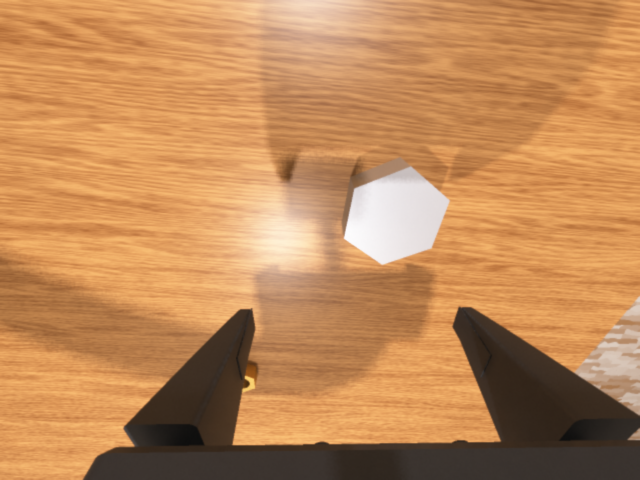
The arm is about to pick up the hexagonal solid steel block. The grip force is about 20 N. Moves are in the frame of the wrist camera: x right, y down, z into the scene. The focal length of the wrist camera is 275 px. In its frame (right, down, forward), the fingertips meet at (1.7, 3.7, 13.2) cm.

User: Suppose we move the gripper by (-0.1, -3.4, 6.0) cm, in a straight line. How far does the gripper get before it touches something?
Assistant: About 6.0 cm

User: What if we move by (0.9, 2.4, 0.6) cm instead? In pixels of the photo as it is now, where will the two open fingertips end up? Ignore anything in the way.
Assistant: (275, 362) and (467, 360)

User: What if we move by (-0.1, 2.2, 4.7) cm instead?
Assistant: (270, 331) and (418, 330)

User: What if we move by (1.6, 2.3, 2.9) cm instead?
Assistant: (292, 343) and (457, 341)

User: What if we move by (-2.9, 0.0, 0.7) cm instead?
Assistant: (200, 314) and (391, 312)
